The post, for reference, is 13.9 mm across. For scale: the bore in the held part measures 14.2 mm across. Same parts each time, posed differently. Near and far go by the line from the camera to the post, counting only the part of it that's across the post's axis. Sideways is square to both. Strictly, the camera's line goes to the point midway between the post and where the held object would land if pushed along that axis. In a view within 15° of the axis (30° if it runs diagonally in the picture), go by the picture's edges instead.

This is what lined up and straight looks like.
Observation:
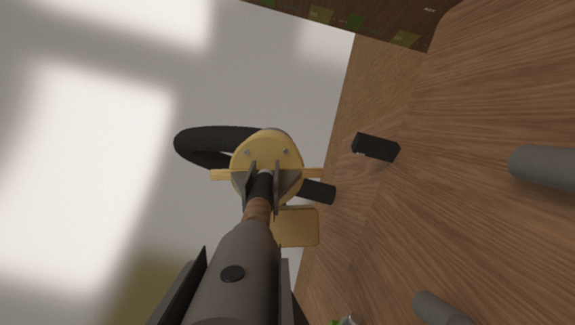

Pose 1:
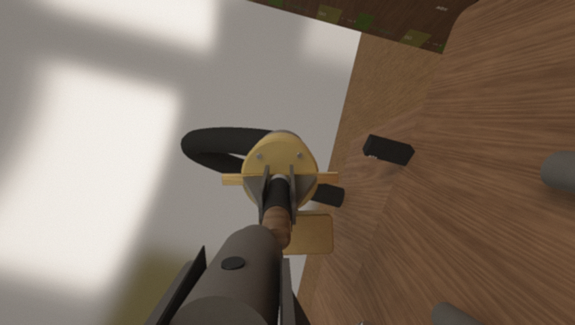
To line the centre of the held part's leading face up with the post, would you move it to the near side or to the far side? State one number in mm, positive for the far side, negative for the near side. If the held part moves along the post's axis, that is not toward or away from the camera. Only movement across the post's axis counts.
-1

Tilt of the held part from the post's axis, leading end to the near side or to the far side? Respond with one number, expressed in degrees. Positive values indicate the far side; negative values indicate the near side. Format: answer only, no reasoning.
+7
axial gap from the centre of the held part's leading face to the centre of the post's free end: 4 mm

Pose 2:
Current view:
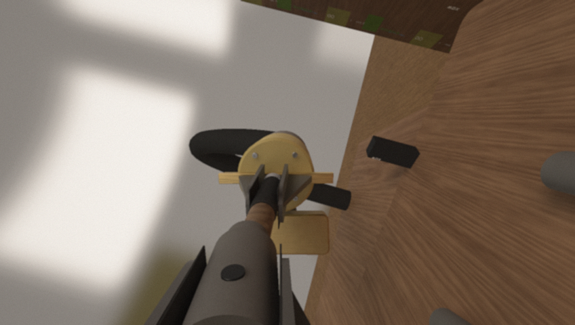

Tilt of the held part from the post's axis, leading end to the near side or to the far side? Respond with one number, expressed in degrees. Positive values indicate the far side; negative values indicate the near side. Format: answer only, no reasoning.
+2
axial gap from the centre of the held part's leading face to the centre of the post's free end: 6 mm

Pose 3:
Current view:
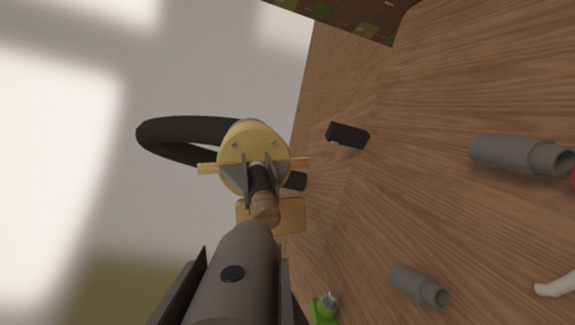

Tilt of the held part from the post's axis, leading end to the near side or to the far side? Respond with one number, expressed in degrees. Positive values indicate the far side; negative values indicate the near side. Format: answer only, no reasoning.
+4
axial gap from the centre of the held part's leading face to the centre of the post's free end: 15 mm

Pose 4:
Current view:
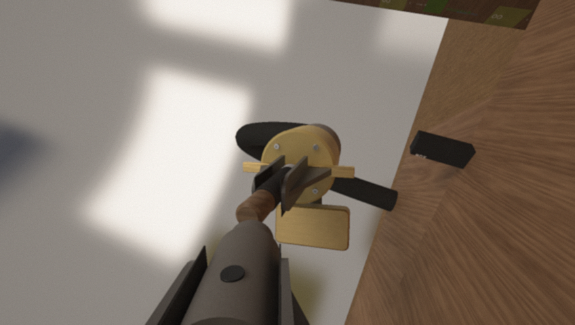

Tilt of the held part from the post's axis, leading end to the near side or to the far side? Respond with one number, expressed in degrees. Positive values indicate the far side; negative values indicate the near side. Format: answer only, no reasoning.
+11
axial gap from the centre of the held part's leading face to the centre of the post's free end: 12 mm

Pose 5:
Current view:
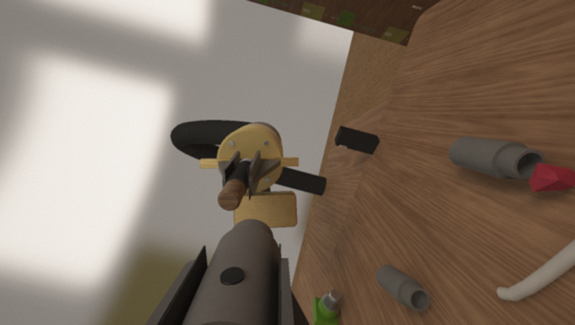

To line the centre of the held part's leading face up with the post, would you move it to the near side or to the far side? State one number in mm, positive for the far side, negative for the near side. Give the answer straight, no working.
+7

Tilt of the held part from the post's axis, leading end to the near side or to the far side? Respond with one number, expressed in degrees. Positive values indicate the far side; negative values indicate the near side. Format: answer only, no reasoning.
0
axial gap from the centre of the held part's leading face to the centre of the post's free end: 41 mm

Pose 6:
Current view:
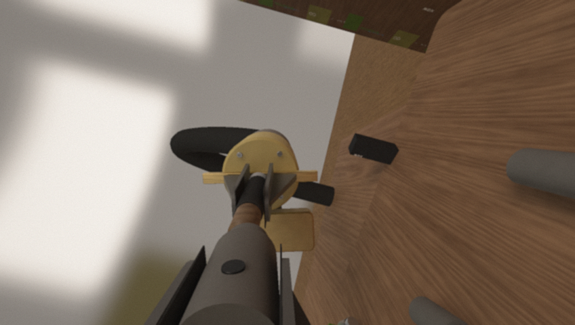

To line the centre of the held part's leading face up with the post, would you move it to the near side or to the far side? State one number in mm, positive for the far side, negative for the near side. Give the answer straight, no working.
+1

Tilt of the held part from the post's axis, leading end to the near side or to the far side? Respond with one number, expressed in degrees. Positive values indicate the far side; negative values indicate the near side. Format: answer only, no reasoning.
+5
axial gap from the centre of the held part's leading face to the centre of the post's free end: 7 mm

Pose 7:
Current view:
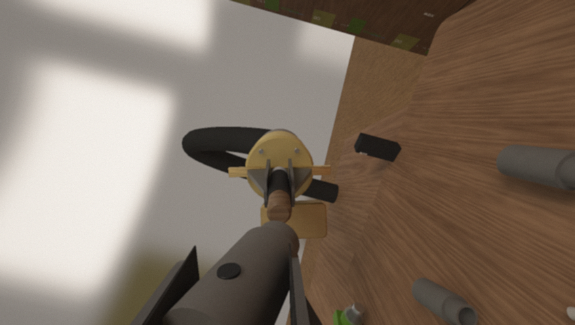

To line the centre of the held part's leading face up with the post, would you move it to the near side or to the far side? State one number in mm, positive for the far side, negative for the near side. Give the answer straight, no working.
+3

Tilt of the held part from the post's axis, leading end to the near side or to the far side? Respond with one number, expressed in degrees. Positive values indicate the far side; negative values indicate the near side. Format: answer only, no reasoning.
0
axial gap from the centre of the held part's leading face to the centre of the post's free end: 33 mm
